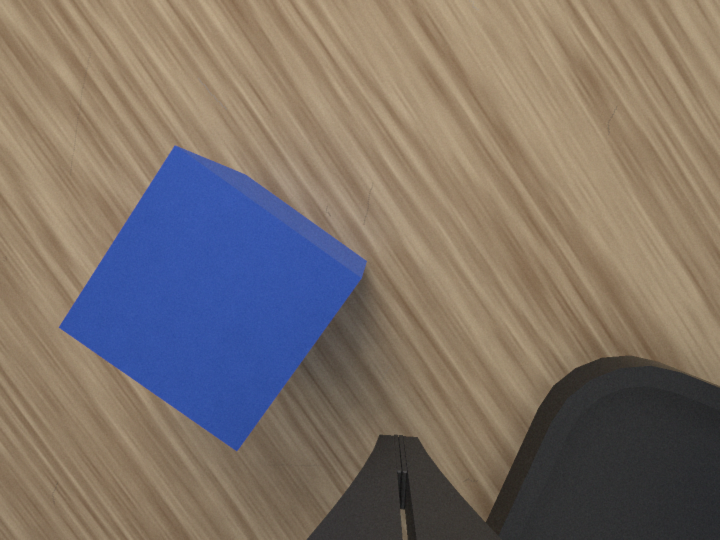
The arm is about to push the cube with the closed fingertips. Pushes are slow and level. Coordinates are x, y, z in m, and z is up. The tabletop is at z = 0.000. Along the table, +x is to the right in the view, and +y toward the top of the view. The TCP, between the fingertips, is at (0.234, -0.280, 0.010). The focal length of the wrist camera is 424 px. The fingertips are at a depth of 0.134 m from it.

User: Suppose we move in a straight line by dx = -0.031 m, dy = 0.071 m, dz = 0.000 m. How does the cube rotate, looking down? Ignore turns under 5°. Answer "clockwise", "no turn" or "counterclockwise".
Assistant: counterclockwise

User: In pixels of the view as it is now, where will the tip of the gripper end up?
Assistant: (298, 225)

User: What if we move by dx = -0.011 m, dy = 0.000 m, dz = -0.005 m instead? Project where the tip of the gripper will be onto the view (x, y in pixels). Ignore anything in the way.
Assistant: (364, 443)
